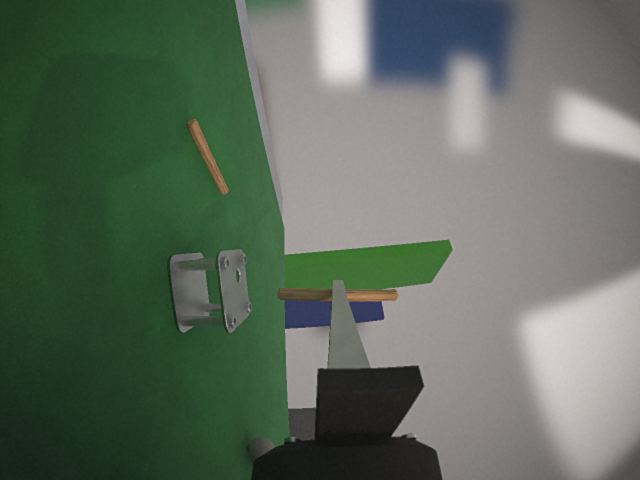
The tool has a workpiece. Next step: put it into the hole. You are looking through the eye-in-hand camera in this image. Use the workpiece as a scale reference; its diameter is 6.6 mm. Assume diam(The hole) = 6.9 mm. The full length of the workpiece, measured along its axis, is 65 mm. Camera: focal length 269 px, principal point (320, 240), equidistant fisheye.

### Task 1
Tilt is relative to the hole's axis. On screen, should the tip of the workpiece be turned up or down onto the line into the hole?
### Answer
down
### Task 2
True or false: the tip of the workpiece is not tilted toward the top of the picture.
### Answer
False
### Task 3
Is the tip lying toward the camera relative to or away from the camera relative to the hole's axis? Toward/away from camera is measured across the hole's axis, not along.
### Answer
away
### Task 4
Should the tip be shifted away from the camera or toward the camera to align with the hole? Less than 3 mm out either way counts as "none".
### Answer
toward
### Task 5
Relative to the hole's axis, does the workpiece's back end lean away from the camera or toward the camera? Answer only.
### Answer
away
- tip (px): (277, 293)
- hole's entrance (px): (238, 276)
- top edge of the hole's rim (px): (238, 269)
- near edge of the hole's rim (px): (236, 276)
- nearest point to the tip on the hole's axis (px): (273, 273)
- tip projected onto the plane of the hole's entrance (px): (244, 295)
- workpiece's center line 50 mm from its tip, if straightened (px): (372, 285)
